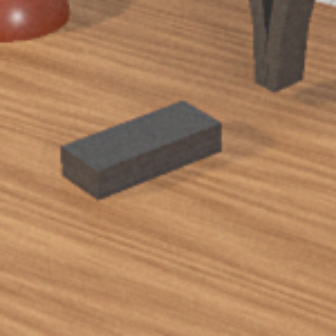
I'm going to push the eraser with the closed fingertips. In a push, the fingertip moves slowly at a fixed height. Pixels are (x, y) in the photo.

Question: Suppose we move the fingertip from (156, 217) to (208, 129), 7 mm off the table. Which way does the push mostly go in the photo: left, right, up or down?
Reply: up

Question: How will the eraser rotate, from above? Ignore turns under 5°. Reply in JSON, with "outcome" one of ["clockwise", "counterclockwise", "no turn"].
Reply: {"outcome": "counterclockwise"}
